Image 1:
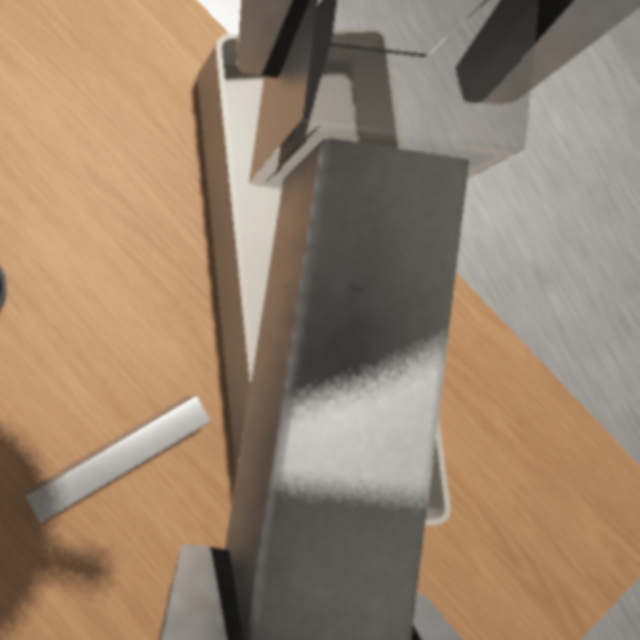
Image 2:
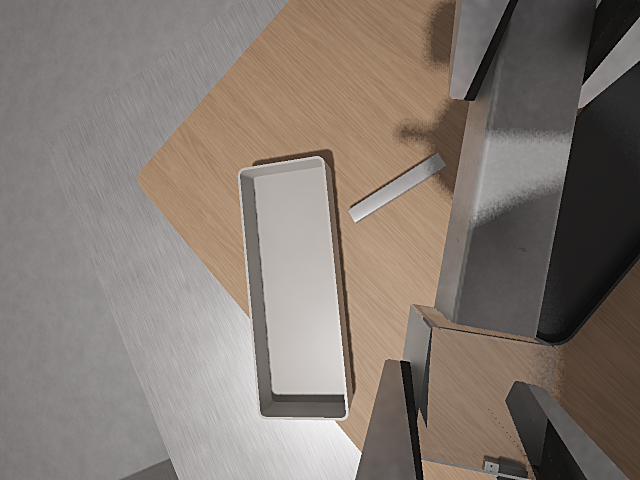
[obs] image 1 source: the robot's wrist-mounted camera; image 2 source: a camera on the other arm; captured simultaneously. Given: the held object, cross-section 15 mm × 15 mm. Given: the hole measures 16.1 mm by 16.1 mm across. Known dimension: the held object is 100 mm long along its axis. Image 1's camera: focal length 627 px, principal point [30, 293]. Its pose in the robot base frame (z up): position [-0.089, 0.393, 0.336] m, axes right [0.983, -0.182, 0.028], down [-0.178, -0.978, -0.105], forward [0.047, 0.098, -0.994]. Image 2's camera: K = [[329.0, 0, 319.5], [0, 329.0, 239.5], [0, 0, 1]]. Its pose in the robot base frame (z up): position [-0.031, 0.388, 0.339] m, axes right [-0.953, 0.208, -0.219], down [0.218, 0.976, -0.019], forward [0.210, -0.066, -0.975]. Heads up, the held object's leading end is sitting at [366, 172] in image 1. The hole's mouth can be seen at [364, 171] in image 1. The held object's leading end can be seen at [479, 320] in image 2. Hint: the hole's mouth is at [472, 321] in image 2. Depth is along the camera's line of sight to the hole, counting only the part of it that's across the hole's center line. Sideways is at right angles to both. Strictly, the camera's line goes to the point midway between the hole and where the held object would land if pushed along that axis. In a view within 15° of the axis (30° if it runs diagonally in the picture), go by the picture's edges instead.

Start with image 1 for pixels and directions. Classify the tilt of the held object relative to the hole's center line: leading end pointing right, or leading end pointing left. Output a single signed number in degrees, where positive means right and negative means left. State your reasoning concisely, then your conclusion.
Leading end at [366, 172]
50 mm back along its center line: [303, 618]
If it were straight, that would be at [312, 620]
The difference has a component of 10.2 px left
At about 10.7 px/mm, that's 10.2 / 10.7 = 1.0 mm
Its tail end leans asin(1.0 / 50) = 1° that way, so its leading end points right
Answer: 1
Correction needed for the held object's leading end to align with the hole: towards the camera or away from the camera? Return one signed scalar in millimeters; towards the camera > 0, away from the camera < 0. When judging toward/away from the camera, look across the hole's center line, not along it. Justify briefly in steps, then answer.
Image 1: leading end at [366, 172], hole at [364, 171]
Image 2: leading end at [479, 320], hole at [472, 321]
Let g be the gap along the axis, d the offset away from image 1's camera, and s the offset to the right in image 1
s ≈ 0.2 mm
In image 1 it looks 0.1 mm out along the axis: 0.94 g + 0.35 d = 0.1
In image 2 it looks 1.3 mm across the axis (right is positive): -0.66 d - 0.75 s = 1.3
Solving: g = 0.9 mm, d = -2.2 mm
Answer: -2.2
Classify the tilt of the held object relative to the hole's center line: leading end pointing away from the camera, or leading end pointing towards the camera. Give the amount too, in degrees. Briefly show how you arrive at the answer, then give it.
If it were straight, the held object would be seen about 70° from end-on
It's seen about 69° from end-on
Its tail end leans 70 - 69 = 1° towards the camera, so its leading end points away from the camera
Answer: 1 degree away
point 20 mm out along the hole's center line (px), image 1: [344, 336]
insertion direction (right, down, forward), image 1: [0.18, -0.98, 0.12]
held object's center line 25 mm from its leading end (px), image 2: [500, 198]
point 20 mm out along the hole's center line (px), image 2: [486, 227]
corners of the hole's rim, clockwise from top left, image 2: [424, 307], [495, 318], [533, 340], [442, 325]
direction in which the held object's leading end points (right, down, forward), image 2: [-0.16, 0.99, 0.03]
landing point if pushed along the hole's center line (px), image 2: [478, 324]
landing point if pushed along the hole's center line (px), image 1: [367, 164]
